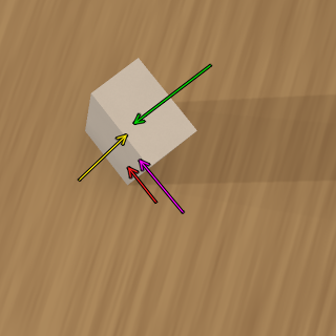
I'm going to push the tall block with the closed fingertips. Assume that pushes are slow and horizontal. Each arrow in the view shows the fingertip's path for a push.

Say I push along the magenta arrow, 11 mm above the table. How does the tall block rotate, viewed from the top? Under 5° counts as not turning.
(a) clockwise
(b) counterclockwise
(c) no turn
c
